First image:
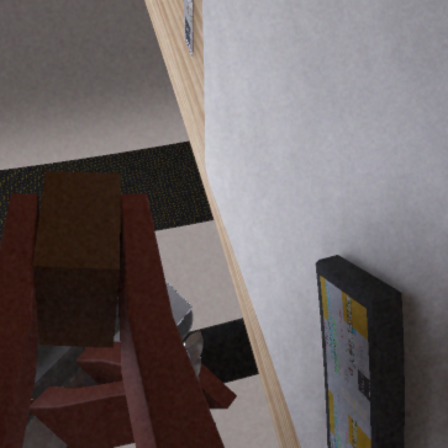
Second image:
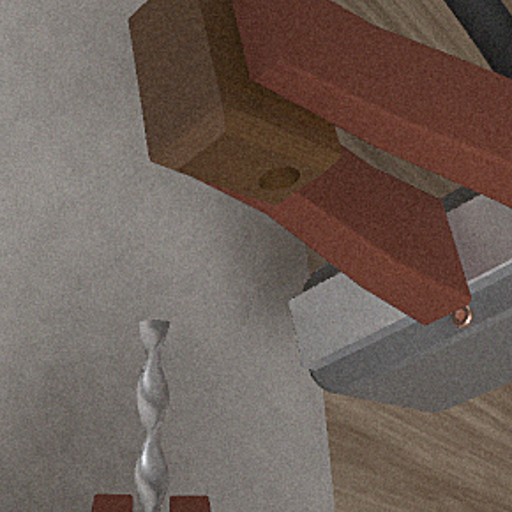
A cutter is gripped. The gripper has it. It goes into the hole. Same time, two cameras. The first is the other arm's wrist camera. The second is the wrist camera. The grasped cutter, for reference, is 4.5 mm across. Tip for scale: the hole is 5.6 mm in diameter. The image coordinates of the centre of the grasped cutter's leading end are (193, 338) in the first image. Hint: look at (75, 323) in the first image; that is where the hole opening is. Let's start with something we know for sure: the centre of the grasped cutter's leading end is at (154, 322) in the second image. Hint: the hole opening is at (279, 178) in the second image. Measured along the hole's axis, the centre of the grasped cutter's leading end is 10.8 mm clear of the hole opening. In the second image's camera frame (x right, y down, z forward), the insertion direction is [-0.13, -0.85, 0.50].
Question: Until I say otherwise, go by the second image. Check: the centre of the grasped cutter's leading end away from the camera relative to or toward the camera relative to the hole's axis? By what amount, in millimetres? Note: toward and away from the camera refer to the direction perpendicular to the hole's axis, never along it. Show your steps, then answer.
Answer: The second image: leading end at (154, 322), hole at (279, 178)
The first image: leading end at (193, 338), hole at (75, 323)
Let g be the gap along the axis, d the offset away from the second image's camera, and s the offset to the right in the second image
s ≈ -20.3 mm
In the second image it looks 15.5 mm out along the axis: 0.86 g + 0.51 d + 0.05 s = 15.5
In the first image it looks 24.6 mm across the axis (right is positive): 0.63 d - 0.77 s = 24.6
Solving: g = 10.8 mm, d = 14.2 mm
Final answer: Away, 14.2 mm
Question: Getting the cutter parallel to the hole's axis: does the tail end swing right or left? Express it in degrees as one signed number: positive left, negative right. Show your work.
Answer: Leading end at (154, 322)
20 mm back along its center line: (152, 461)
If it were straight, that would be at (174, 459)
The difference has a component of 22.2 px left
At about 7.55 px/mm, that's 22.2 / 7.55 = 2.9 mm
Its tail end leans asin(2.9 / 20) = 8° that way, so its leading end points right
Final answer: -8
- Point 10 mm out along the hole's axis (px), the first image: (75, 348)
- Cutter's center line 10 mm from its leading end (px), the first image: (192, 357)
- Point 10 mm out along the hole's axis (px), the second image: (295, 244)
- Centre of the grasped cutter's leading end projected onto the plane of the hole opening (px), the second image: (144, 255)
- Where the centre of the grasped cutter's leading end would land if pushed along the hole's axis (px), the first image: (200, 311)
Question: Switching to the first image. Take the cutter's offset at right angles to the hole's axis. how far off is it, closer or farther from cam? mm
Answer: farther, 6.2 mm
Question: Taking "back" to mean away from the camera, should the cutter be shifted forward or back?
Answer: forward
